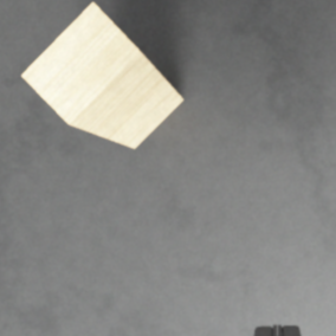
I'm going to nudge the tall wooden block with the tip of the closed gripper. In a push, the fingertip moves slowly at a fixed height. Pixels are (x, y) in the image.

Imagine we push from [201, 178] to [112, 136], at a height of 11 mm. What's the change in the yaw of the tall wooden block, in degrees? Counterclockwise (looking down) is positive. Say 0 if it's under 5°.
-23
